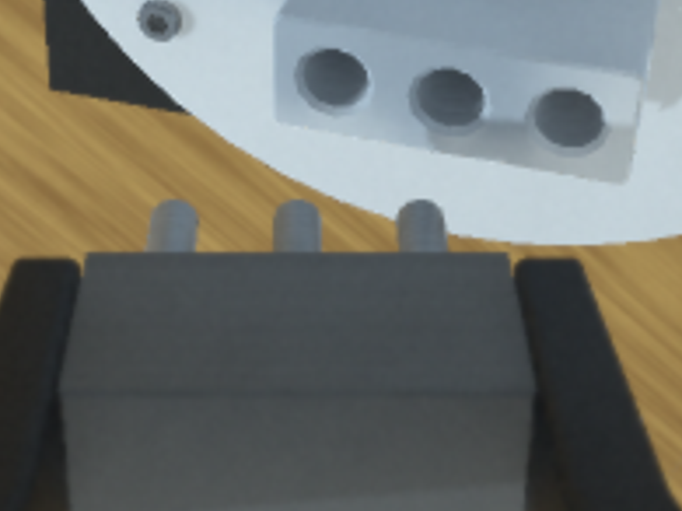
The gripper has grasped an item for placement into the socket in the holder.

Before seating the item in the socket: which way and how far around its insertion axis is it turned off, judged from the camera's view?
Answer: counterclockwise 2°

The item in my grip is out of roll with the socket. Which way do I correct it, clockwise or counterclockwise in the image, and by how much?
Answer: Clockwise, by 2°.

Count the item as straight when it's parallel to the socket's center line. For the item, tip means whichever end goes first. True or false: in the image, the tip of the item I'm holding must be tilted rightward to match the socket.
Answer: True

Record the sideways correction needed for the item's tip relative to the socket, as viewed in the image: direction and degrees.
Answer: Right, 14°

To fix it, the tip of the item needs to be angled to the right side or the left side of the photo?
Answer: It needs to be angled to the right side.

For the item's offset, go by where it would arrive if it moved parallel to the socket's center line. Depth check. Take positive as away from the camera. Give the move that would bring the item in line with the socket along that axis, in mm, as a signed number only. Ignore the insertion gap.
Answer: -10.0

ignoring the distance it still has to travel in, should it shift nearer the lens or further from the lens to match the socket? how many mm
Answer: nearer the lens, 10.0 mm

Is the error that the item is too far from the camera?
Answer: Yes

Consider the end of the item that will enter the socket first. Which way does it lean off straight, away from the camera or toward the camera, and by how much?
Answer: Away from the camera, 10°

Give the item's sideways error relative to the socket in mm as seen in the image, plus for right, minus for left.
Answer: -9.4 mm

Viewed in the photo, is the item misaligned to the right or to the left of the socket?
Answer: Left

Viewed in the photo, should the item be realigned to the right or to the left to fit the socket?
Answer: Right
